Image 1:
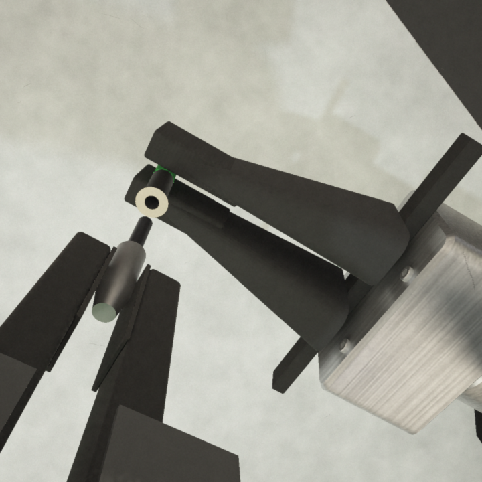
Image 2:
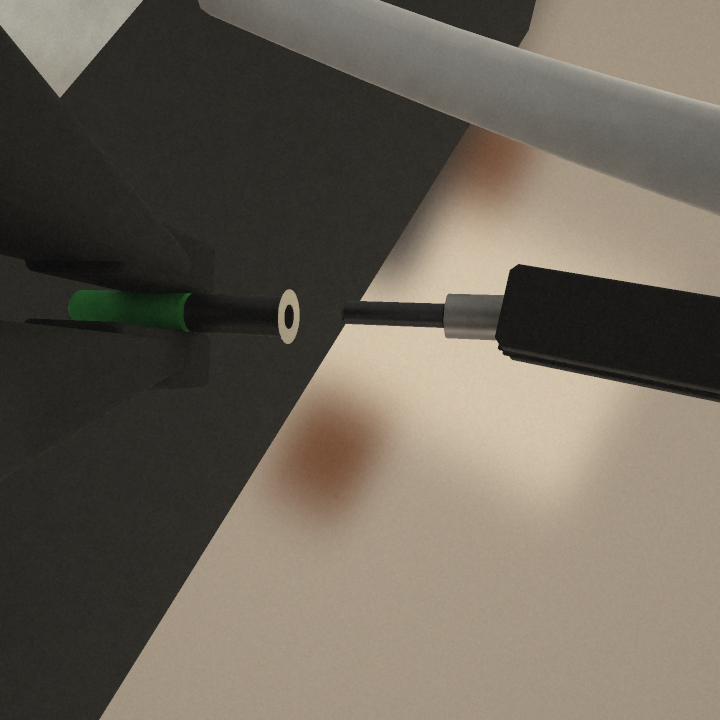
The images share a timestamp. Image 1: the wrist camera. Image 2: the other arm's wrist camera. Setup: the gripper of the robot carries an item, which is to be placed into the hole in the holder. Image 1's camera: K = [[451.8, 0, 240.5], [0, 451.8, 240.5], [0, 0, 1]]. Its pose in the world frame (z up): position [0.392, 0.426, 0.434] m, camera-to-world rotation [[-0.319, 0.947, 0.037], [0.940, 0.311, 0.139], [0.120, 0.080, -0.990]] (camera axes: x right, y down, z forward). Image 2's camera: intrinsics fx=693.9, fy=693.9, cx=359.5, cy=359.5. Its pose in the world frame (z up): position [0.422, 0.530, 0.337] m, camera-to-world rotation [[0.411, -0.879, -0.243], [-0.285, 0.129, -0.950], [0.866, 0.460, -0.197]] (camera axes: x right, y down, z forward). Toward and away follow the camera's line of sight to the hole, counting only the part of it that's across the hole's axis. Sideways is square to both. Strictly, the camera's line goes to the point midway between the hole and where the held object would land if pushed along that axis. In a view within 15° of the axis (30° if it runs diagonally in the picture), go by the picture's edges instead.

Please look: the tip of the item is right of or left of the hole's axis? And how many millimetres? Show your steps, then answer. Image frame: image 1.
Leading end at (145, 221), hole at (151, 202)
Gap along the axis ≈ 10.4 mm
Pushed straight in, it lands at (152, 206)
Its miss has a component of 2.4 px right
Scale that way ≈ 3.46 px/mm
Offset = 2.4 / 3.46 = 0.7 mm
Final answer: 0.7 mm right
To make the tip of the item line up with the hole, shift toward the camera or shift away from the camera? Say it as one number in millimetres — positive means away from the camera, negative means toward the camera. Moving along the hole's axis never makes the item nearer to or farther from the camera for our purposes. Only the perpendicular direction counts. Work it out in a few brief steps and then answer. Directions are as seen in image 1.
Image 1: leading end at (145, 221), hole at (151, 202)
Image 2: leading end at (343, 312), hole at (288, 316)
Let g be the gap along the axis, d the offset away from image 1's camera, and s the offset to the right in image 1
s ≈ 0.7 mm
In image 1 it looks 5.5 mm out along the axis: 0.44 g + 0.9 d - 0.01 s = 5.5
In image 2 it looks 9.3 mm out along the axis: 0.92 g + 0.02 d - 0.39 s = 9.3
Solving: g = 10.4 mm, d = 1.0 mm
Final answer: -1.0
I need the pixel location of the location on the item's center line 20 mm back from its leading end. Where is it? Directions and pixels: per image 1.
(128, 258)
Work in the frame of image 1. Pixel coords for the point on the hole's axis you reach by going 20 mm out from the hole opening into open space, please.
(137, 233)
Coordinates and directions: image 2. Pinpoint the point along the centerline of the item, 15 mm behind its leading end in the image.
(429, 315)
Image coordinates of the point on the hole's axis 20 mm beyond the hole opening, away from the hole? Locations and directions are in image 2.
(398, 320)
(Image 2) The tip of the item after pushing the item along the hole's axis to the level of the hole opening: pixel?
(287, 310)
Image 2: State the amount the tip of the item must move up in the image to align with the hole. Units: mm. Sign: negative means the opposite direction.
-1.1
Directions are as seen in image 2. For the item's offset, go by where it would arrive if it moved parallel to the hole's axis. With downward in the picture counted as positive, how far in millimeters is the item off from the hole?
-1.1 mm
